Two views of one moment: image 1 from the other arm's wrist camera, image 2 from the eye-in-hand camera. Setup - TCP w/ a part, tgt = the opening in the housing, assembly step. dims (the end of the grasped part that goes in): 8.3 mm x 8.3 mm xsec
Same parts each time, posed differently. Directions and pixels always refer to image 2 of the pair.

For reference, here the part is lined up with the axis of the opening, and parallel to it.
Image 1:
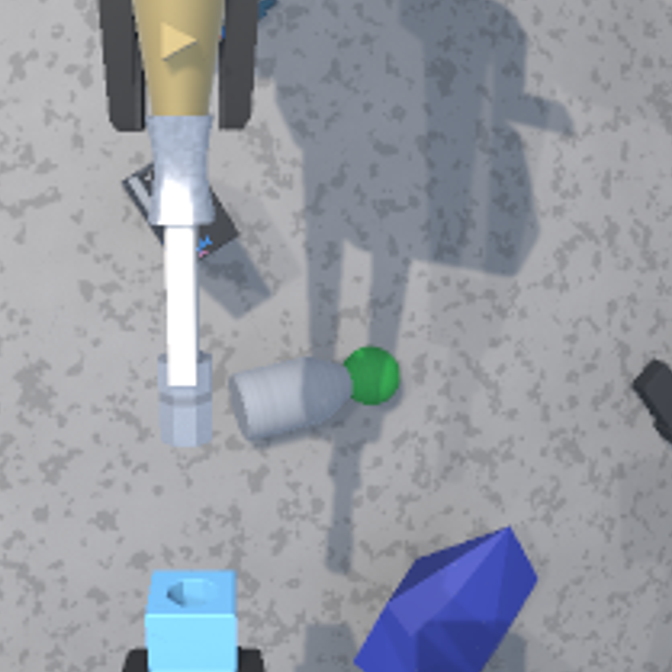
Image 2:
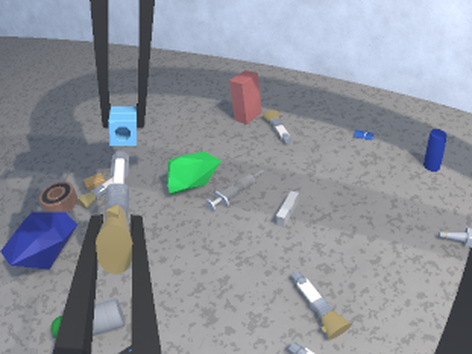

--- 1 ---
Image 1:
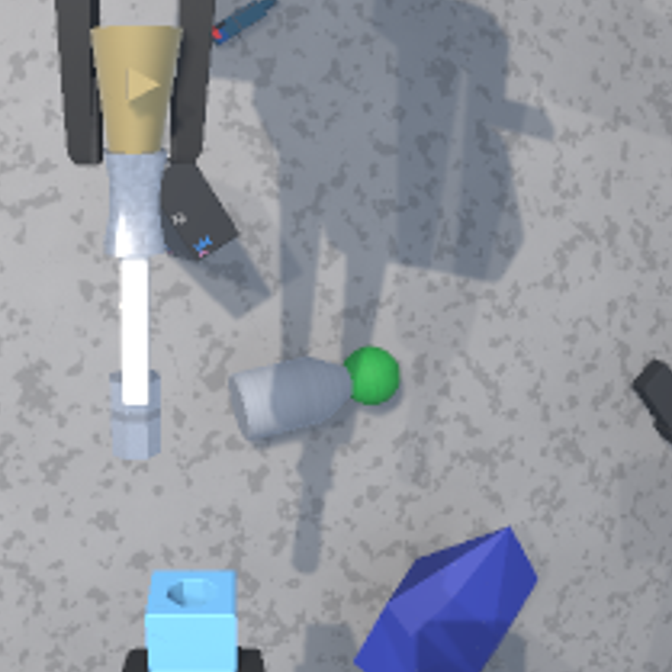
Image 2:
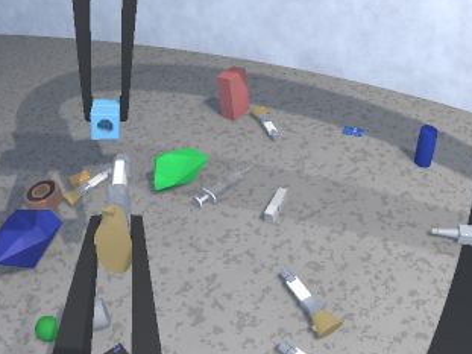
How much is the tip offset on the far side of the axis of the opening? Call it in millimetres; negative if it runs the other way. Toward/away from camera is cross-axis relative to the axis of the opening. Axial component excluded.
7.1
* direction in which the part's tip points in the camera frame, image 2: [-0.04, -0.51, 0.86]

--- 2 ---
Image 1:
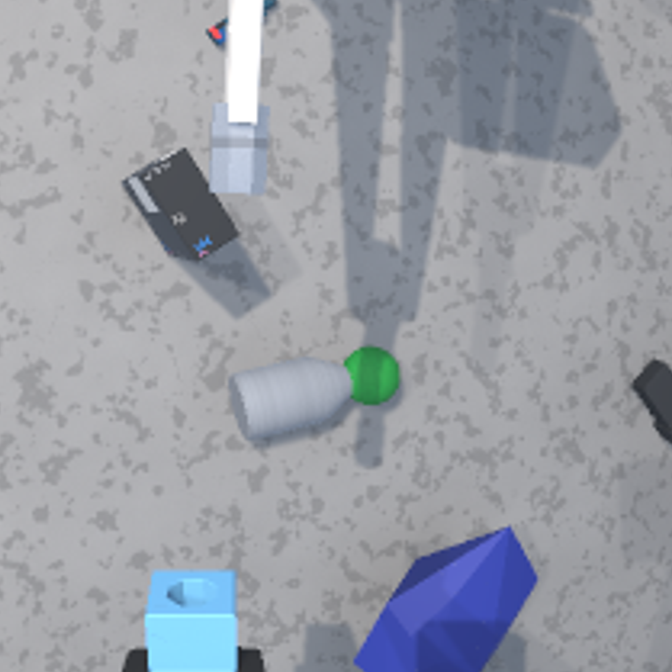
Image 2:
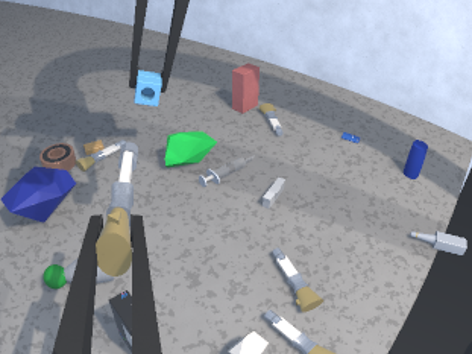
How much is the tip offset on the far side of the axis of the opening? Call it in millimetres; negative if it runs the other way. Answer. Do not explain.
3.0
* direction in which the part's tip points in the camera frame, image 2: [0.03, -0.62, 0.78]

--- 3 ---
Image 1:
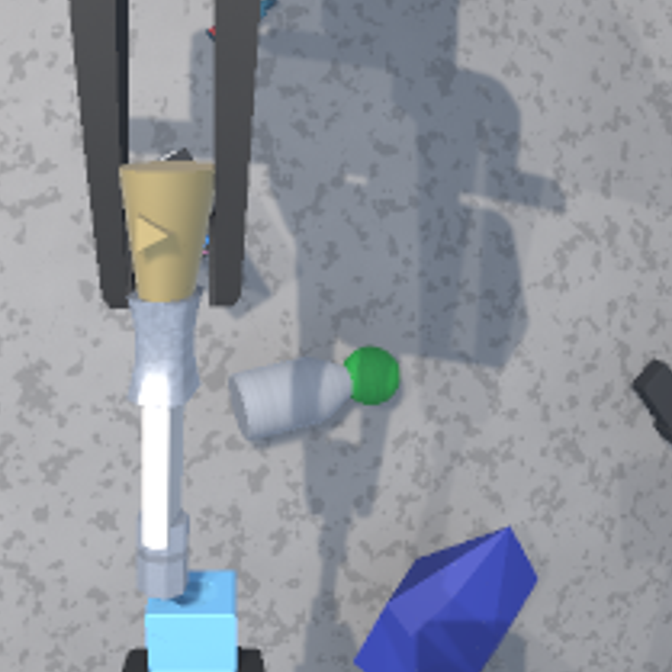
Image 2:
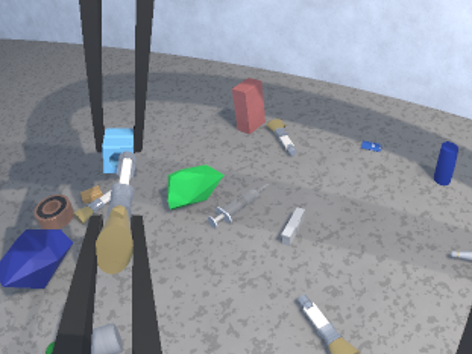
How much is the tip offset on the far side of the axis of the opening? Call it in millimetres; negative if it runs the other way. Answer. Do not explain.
-3.2
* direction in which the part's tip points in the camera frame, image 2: [0.00, -0.53, 0.85]

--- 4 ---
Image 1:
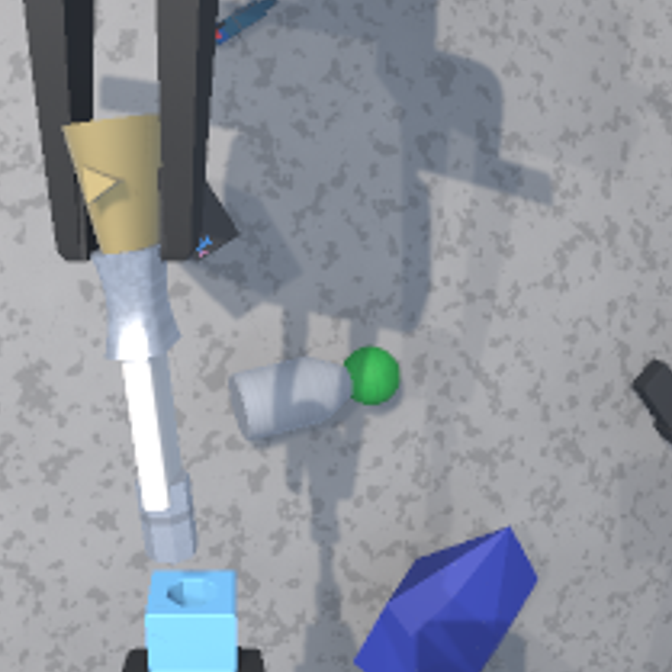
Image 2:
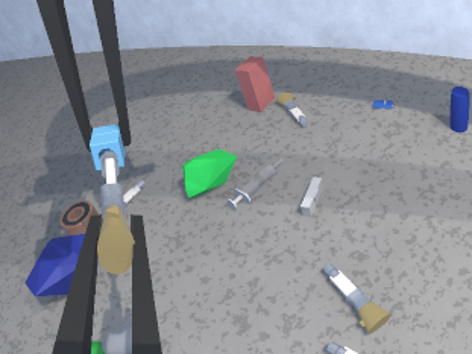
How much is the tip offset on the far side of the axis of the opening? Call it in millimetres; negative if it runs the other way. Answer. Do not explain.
-4.5
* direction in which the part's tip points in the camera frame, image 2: [-0.14, -0.53, 0.84]
